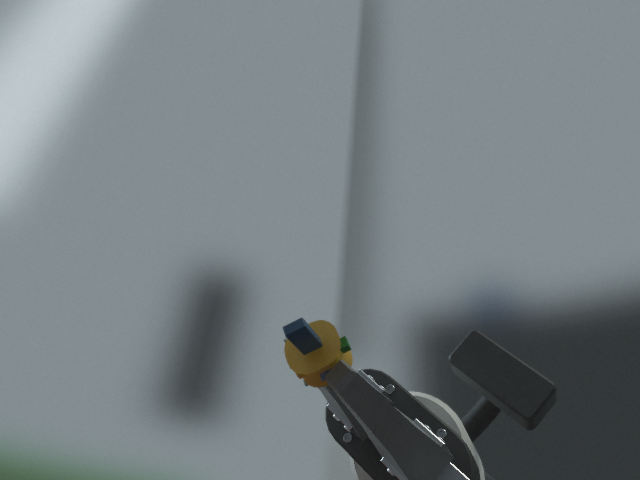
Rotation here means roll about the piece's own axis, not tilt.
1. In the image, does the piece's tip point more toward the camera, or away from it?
Toward
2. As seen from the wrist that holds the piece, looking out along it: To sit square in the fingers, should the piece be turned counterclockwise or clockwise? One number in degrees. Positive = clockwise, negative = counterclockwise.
25
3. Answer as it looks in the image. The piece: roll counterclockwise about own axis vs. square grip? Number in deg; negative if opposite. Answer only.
-25
